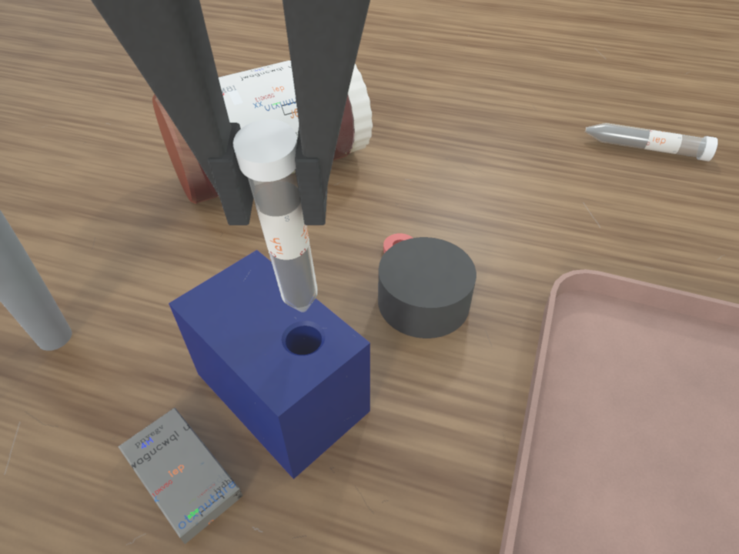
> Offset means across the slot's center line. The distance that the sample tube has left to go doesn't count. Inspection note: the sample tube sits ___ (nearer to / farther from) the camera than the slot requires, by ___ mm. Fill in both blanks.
Farther from, 5.6 mm
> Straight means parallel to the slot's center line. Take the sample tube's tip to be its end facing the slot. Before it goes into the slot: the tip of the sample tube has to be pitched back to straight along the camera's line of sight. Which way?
Toward the lens
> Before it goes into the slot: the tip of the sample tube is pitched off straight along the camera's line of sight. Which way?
Away from the lens
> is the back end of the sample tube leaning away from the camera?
no
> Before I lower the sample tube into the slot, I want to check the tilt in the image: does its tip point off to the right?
Yes
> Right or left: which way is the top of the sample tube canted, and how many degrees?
Left, 2.5 degrees
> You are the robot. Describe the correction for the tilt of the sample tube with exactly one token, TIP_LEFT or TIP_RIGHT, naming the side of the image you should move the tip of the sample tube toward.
TIP_LEFT
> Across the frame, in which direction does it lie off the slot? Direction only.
right
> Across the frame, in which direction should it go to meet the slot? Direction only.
left
